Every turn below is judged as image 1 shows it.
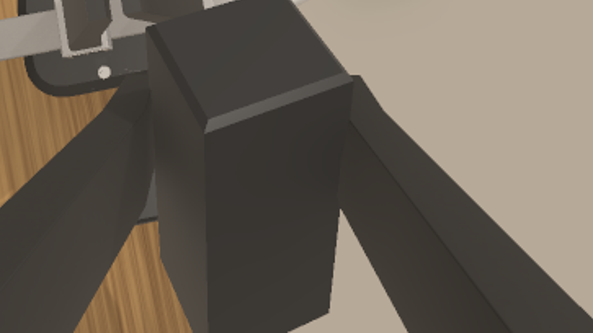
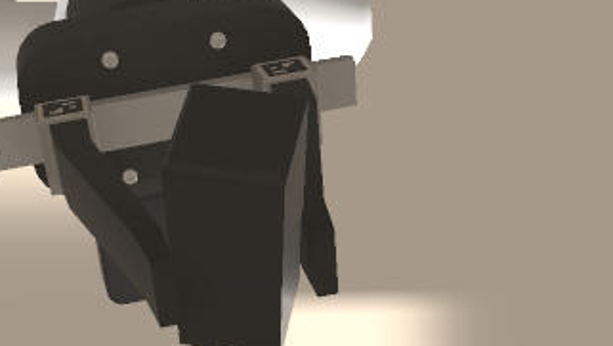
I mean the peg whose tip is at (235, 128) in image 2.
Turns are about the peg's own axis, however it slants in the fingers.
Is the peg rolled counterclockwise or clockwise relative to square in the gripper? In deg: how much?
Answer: 25.4° counterclockwise
